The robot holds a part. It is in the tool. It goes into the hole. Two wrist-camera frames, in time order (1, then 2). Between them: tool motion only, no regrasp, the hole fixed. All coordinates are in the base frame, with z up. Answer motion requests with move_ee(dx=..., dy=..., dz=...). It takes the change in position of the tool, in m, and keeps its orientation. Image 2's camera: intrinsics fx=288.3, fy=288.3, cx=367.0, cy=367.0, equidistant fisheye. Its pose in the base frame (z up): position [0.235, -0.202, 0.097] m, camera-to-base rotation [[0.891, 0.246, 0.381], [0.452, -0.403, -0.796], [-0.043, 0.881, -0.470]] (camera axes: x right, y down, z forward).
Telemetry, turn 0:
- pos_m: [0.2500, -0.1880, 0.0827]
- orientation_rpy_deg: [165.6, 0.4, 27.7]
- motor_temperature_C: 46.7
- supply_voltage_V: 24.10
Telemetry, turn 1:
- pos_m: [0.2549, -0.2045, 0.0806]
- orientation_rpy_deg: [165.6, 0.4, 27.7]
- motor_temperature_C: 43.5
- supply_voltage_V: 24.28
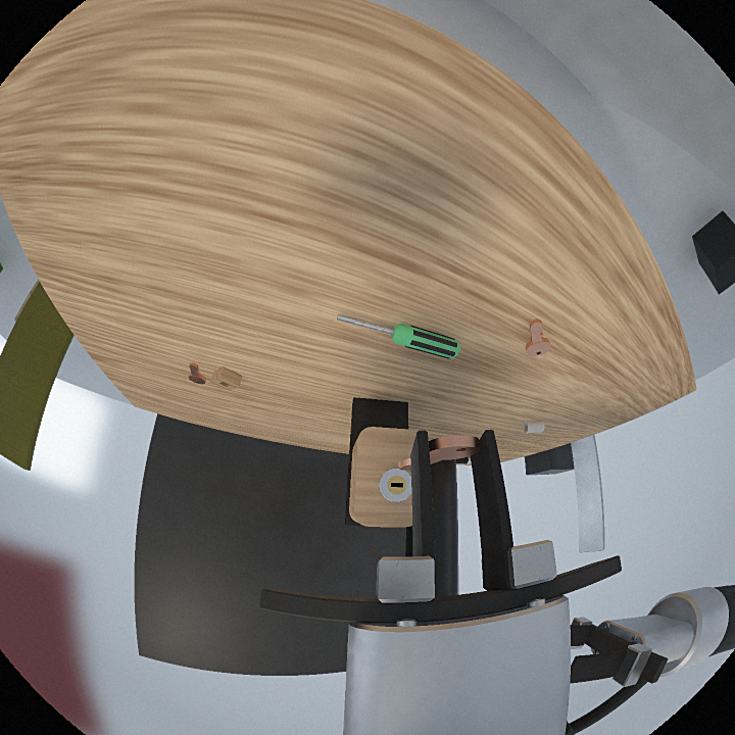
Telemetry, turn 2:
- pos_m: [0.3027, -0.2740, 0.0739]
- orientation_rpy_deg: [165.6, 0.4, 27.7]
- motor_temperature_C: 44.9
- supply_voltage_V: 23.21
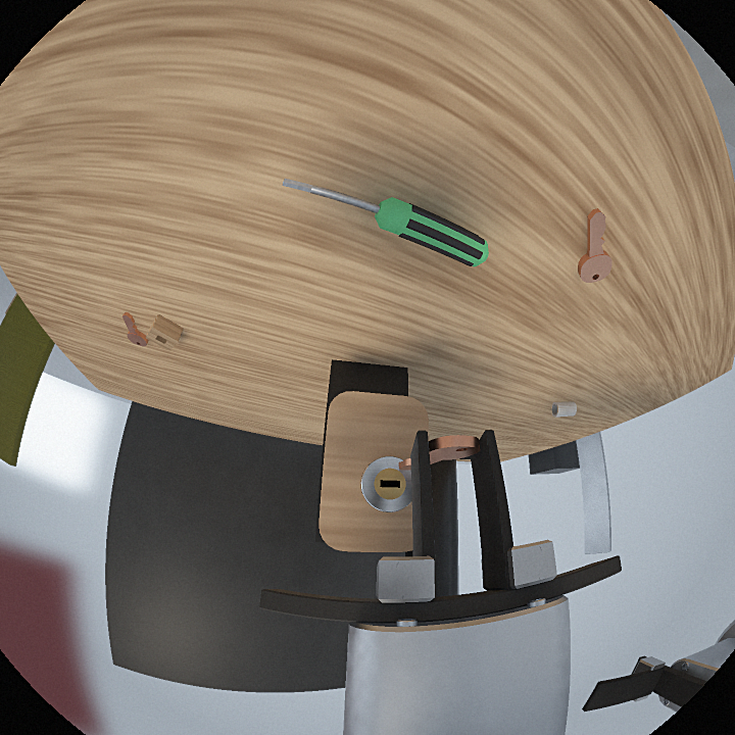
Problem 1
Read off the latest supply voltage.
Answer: 23.21 V

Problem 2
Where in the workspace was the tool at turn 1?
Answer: [0.2549, -0.2045, 0.0806]

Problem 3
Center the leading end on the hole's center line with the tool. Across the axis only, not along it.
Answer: move_ee(dx=-0.0038, dy=-0.0013, dz=0.0069)
